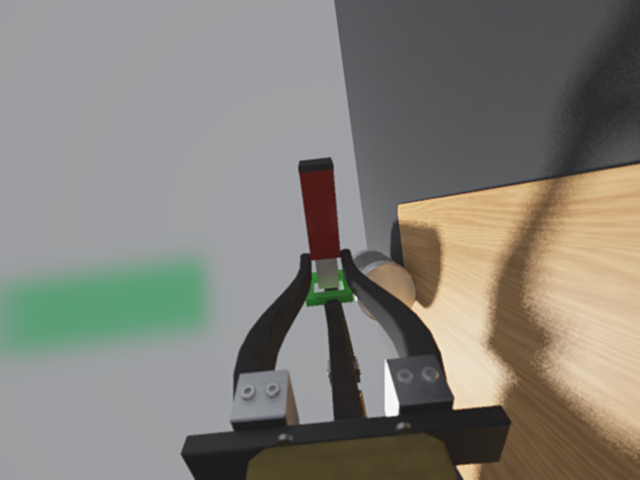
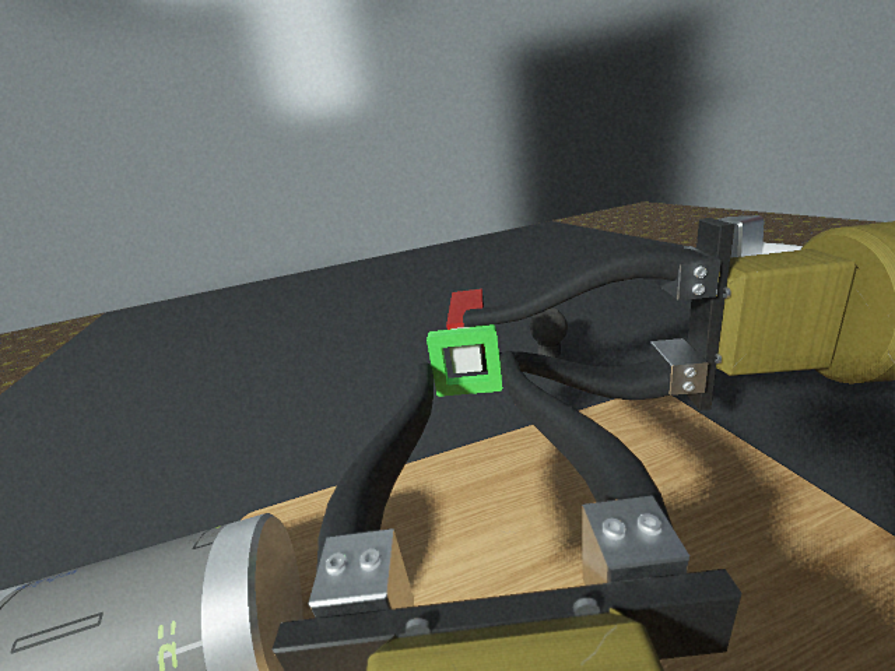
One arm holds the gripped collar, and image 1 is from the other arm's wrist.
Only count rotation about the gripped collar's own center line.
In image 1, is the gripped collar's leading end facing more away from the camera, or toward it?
Toward
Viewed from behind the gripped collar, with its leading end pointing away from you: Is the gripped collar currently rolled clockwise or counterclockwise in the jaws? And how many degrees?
0 degrees
